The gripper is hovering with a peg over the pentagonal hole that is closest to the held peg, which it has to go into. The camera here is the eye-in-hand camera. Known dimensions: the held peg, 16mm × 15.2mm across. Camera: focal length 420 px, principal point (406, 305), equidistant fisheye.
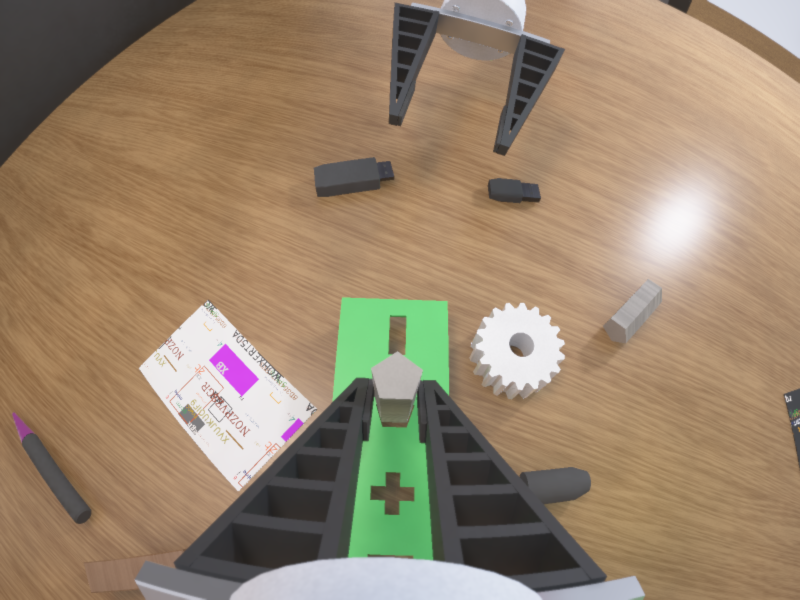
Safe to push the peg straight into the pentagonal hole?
Yes. It's lined up and straight, so push it straight in.
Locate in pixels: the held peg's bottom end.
(394, 405)
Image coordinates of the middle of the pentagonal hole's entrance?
(394, 410)
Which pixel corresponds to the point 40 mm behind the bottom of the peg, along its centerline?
(396, 377)
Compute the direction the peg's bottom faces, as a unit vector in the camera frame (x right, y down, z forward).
[-0.04, 0.44, 0.90]
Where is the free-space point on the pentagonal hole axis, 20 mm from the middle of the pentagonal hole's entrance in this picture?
(395, 399)
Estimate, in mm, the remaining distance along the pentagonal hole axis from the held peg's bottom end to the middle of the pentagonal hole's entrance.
Unclear from nearly end-on: roughly 4 to 23 mm. A side view would help.
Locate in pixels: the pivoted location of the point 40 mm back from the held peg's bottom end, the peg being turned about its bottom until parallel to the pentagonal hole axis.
(395, 376)
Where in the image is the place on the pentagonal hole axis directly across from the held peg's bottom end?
(395, 405)
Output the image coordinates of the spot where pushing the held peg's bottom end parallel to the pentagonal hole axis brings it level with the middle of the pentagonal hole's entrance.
(394, 411)
